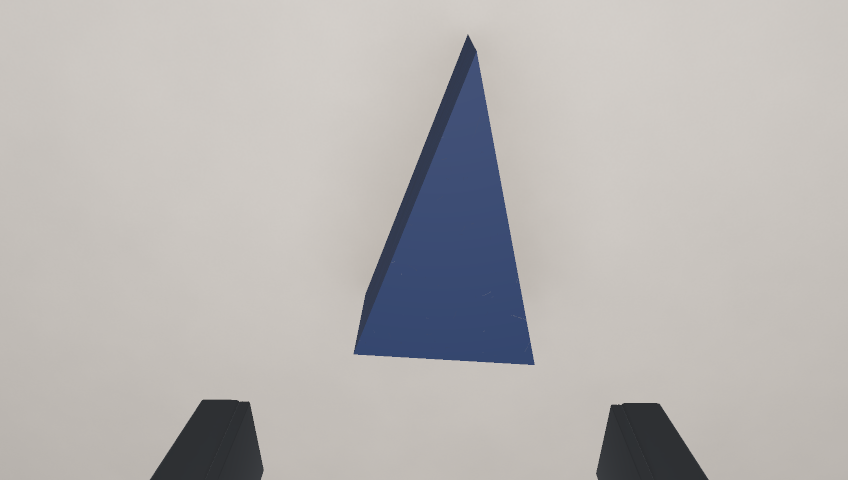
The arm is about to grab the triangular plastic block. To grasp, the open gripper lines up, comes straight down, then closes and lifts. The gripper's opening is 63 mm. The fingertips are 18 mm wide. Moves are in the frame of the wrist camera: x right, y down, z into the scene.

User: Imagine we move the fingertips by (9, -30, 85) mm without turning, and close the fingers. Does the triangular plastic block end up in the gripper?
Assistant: Yes

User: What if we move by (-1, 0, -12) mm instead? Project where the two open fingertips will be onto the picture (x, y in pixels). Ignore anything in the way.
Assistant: (229, 462) and (620, 466)
